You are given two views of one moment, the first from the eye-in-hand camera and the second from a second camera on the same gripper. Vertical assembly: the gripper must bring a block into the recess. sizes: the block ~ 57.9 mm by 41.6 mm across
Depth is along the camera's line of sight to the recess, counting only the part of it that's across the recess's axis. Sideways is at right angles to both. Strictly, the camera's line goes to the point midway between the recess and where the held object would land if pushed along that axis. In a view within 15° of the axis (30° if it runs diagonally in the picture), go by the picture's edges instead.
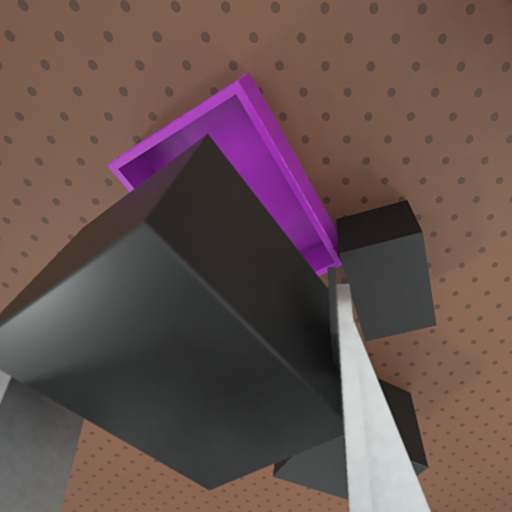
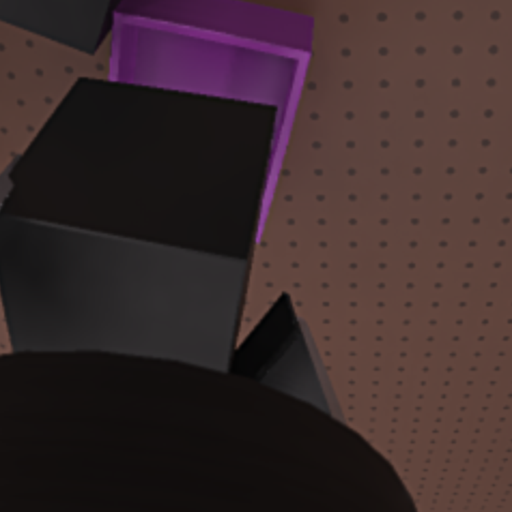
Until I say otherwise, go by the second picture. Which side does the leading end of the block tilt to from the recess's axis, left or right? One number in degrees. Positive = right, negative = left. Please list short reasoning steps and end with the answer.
Leading end at [170, 199]
30 mm back along its center line: [136, 291]
If it were straight, that would be at [137, 296]
The difference has a component of 2.5 px left
At about 5.09 px/mm, that's 2.5 / 5.09 = 0.5 mm
Its rear end leans asin(0.5 / 30) = 1° that way, so its leading end points right
So: 1
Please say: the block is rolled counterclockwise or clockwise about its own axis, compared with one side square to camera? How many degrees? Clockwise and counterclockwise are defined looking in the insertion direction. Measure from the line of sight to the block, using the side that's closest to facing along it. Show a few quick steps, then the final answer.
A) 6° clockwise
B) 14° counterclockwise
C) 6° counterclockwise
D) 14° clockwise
Across its leading end, its midline runs from [84, 184] to [260, 215]
Square to the camera, that would run from [86, 167] to [255, 230]
So it's rolled about 14° counterclockwise
So: B
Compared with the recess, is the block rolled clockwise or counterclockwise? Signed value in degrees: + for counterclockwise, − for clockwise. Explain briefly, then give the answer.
Across its leading end, its midline runs from [84, 184] to [260, 215]
Matched to the recess, that would run from [84, 178] to [259, 220]
So it's rolled about 4° counterclockwise
So: 4
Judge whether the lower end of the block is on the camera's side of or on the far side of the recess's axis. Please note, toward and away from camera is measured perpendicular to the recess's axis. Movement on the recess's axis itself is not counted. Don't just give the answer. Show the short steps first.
The second picture: leading end at [170, 199], recess at [193, 139]
The first picture: leading end at [224, 268], recess at [235, 219]
Let g be the gap along the axis, d the offset away from the second picture's camera, and s the offset to the right in the second picture
s ≈ -0.5 mm
In the second picture it looks 14.8 mm out along the axis: 0.6 g + 0.8 d = 14.8
In the first picture it looks 13.7 mm out along the axis: 0.43 g - 0.6 d + 0.67 s = 13.7
Solving: g = 28.6 mm, d = -2.9 mm
So: Camera's side
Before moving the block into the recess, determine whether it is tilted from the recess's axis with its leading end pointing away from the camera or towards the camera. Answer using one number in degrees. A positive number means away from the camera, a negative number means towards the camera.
2
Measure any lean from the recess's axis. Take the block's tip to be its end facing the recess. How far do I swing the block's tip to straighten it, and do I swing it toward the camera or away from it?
2°, toward the camera
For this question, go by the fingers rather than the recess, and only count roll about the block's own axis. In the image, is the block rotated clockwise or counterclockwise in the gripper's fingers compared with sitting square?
counterclockwise
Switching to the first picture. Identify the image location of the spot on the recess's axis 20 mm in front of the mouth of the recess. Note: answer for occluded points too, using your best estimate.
[223, 247]
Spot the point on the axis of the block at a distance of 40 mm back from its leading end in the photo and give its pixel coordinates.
[192, 373]
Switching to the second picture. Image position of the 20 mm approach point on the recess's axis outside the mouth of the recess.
[177, 185]
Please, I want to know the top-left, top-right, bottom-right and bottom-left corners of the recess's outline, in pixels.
[121, 22], [299, 59], [253, 236], [109, 203]
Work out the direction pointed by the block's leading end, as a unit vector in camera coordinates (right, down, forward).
[0.22, -0.60, 0.77]
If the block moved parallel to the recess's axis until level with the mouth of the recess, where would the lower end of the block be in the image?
[194, 130]
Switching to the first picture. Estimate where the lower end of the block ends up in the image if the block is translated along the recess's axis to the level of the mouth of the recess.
[240, 226]
